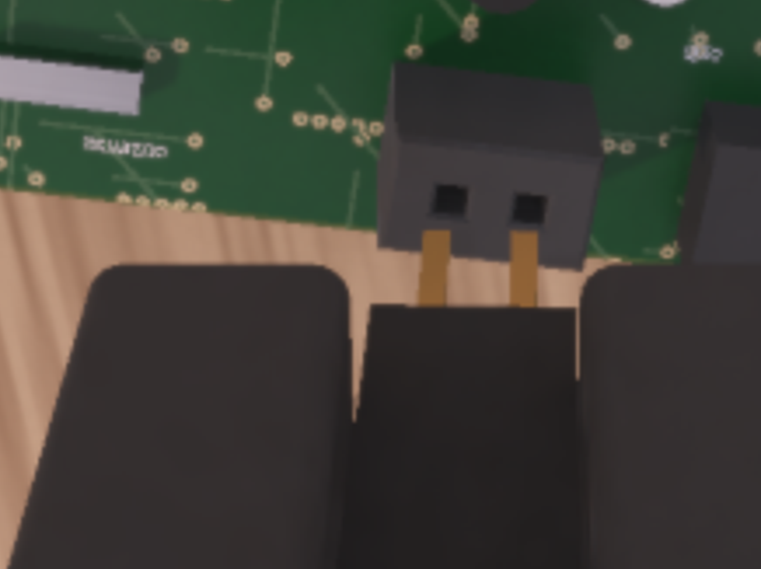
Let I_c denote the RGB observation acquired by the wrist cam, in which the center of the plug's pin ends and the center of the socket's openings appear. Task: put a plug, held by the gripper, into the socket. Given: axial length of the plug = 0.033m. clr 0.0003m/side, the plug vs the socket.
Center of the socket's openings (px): (491, 206)
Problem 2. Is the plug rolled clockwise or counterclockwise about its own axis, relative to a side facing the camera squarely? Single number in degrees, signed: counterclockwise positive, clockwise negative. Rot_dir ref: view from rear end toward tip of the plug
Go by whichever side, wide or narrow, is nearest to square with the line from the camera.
+3
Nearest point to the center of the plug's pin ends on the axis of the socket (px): (502, 312)
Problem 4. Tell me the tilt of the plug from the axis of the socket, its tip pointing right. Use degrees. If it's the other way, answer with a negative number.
+5
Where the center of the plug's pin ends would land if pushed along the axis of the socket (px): (471, 140)
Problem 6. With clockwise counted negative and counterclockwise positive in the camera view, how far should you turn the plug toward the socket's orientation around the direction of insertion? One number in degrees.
-9°
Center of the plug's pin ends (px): (481, 241)
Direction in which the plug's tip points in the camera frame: [0.03, -0.50, 0.87]
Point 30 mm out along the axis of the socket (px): (519, 475)
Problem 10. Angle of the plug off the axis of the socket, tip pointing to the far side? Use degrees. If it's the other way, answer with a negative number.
-5
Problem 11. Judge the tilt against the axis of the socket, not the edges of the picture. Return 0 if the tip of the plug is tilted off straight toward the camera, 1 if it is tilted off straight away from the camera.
0
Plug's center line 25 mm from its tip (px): (463, 528)
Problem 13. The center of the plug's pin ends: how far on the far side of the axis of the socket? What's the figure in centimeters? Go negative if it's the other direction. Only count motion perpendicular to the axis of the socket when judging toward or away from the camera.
-0.48
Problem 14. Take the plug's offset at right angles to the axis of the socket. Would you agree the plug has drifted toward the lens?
Yes
